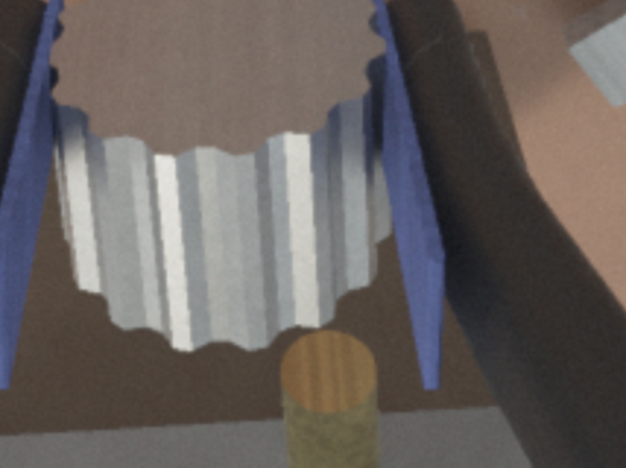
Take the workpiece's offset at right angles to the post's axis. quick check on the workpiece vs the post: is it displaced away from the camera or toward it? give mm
toward the camera, 3.3 mm
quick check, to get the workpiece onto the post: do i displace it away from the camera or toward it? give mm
away from the camera, 3.3 mm
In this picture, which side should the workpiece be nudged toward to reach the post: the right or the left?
It should be nudged toward the right.
